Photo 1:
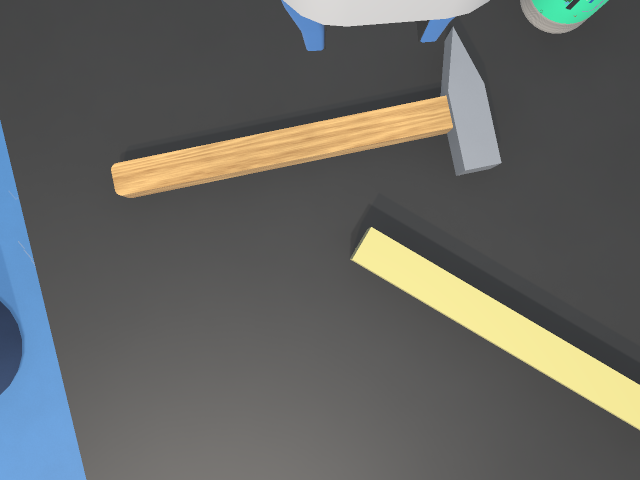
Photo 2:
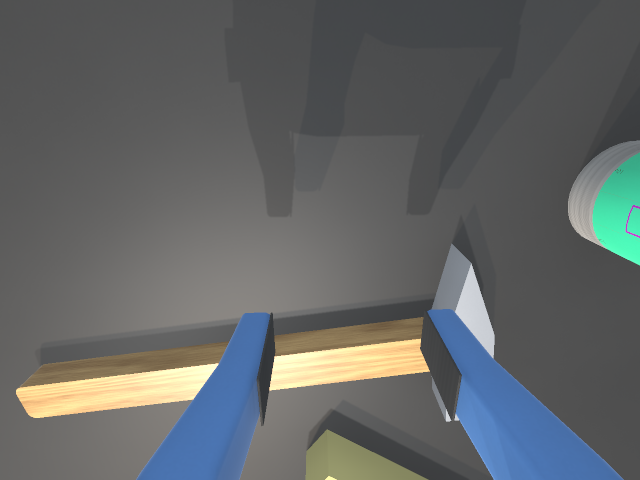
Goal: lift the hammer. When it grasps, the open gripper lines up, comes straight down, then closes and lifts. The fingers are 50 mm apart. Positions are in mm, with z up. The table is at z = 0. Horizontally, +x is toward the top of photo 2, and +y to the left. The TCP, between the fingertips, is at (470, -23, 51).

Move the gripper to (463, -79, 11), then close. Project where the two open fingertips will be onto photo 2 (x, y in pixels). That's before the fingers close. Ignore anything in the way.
(409, 293) and (519, 291)

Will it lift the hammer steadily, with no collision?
Yes

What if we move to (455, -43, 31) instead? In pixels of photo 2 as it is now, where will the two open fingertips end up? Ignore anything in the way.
(330, 333) and (453, 331)

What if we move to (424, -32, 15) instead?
(305, 368) and (409, 366)

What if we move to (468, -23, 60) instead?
(271, 355) and (429, 352)
